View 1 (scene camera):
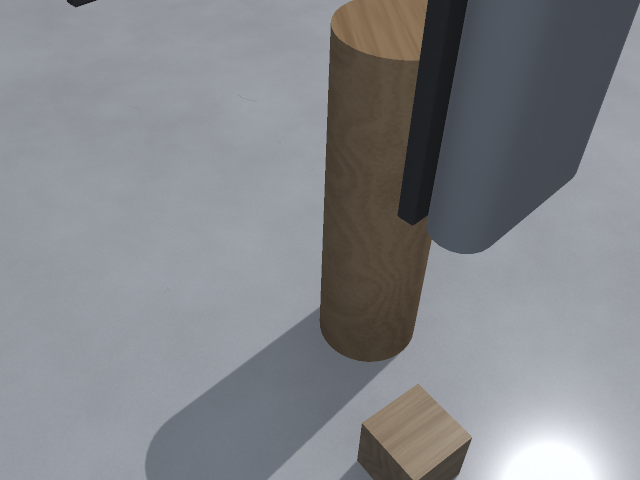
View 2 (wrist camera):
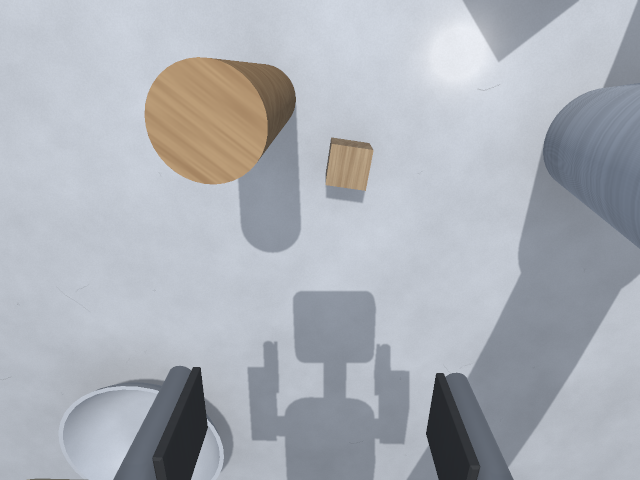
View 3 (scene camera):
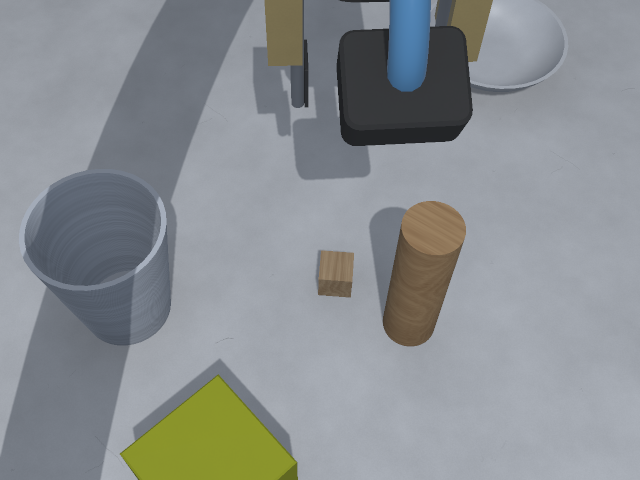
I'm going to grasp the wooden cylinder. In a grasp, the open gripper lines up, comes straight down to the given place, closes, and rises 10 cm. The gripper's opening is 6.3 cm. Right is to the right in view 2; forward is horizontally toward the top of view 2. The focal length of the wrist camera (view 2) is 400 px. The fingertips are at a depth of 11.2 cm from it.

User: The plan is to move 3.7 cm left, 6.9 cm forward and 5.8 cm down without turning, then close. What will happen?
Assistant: It's held firmly, and lifts cleanly.

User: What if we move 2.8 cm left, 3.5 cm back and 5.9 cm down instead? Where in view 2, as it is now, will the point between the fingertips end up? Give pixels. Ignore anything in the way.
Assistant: (257, 360)

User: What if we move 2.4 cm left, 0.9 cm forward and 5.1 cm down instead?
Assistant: (258, 283)

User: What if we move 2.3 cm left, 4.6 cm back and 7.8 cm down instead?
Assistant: (275, 352)

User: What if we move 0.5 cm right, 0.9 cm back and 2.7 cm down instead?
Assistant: (334, 362)

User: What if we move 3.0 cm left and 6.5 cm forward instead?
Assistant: (178, 169)

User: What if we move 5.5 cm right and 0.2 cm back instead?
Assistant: (515, 407)

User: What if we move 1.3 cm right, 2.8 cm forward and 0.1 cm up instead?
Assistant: (370, 319)

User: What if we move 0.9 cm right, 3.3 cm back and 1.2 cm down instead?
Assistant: (344, 448)
